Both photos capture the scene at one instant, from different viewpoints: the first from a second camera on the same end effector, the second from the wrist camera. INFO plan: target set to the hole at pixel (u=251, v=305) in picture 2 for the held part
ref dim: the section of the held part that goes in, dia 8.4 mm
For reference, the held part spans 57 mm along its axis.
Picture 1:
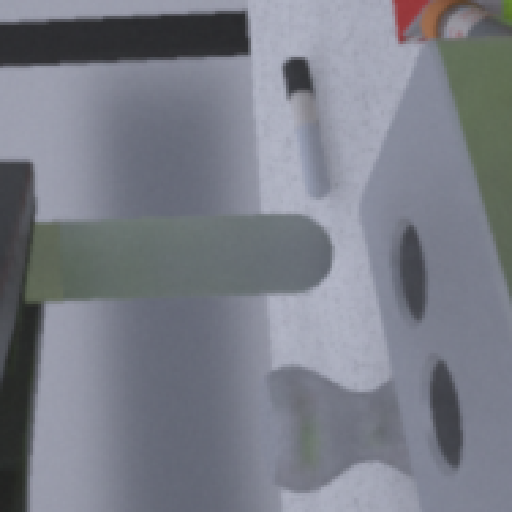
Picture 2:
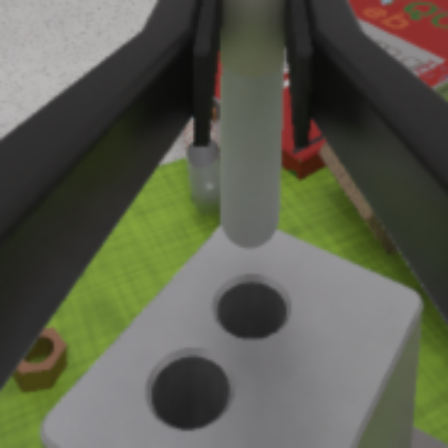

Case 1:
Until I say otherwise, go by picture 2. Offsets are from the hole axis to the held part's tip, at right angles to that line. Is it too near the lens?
No

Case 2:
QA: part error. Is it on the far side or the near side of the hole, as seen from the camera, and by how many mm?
Far side, 5.1 mm

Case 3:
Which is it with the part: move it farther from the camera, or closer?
Move it closer to the camera, 5.1 mm.
